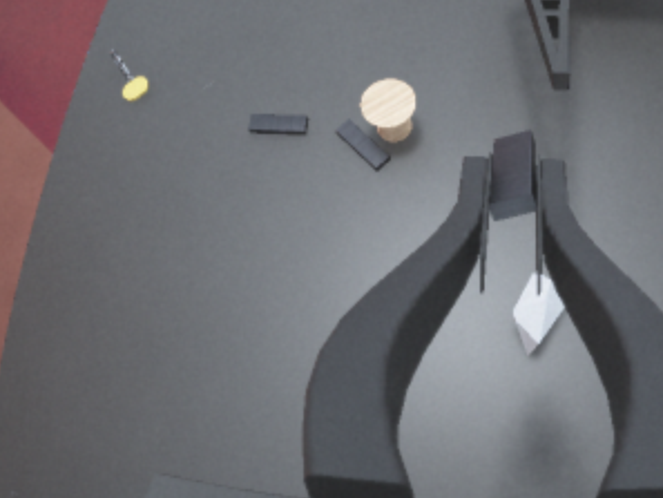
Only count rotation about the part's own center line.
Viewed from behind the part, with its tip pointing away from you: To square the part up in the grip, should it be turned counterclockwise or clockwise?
Clockwise
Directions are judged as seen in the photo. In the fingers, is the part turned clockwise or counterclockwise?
Counterclockwise
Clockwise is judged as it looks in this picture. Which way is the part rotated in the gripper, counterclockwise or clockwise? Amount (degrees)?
Counterclockwise, 18°
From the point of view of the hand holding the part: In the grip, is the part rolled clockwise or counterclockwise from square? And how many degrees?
Counterclockwise, 18°
